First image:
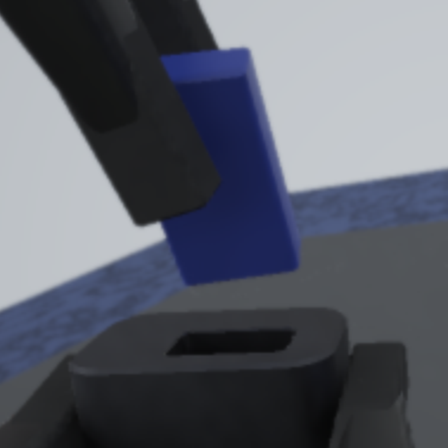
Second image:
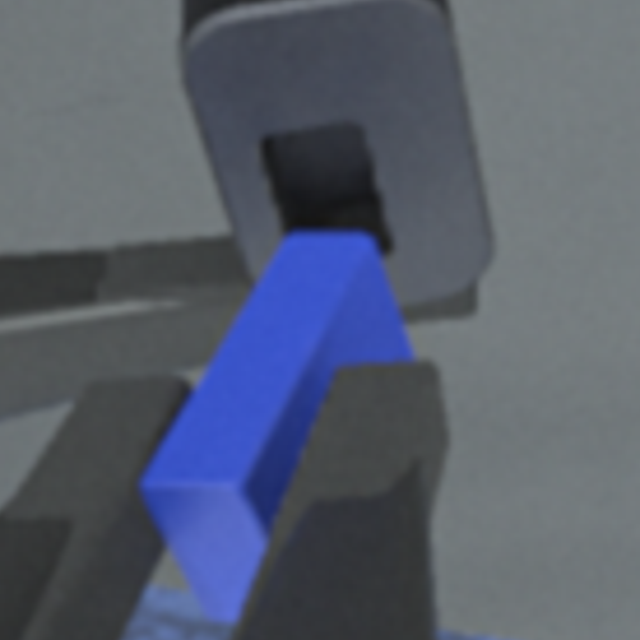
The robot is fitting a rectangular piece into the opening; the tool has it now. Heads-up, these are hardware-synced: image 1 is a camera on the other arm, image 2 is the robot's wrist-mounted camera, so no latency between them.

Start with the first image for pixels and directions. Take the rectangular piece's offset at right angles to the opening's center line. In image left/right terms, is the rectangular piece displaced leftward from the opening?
No

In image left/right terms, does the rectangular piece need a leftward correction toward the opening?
Yes

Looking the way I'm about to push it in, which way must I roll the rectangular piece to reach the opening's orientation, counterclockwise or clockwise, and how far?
Clockwise, 5.6°.

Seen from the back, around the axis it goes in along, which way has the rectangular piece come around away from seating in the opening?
Counterclockwise

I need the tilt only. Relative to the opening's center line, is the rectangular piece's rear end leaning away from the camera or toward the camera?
toward

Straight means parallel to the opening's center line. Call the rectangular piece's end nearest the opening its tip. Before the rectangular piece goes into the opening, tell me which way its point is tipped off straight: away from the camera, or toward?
Away

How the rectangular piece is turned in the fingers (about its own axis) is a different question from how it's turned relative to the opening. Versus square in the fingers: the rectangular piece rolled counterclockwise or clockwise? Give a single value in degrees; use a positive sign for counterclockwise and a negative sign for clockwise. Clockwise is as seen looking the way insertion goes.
5.4

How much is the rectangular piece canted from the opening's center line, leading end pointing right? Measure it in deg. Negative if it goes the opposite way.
9.1

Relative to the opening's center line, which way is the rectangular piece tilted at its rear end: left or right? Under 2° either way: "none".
left

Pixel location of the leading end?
[244, 261]

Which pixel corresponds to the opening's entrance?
[232, 340]

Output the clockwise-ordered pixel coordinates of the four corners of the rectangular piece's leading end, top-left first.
[191, 252], [301, 237], [299, 272], [182, 288]

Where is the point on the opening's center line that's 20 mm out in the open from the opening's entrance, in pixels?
[215, 211]

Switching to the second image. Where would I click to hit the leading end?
[352, 301]

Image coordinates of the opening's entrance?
[327, 201]

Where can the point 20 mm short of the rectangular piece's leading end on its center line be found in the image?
[273, 456]

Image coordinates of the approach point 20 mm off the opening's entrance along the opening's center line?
[338, 340]

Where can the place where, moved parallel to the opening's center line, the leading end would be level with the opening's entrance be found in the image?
[346, 221]

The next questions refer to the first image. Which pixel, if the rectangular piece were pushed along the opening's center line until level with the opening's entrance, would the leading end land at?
[253, 337]
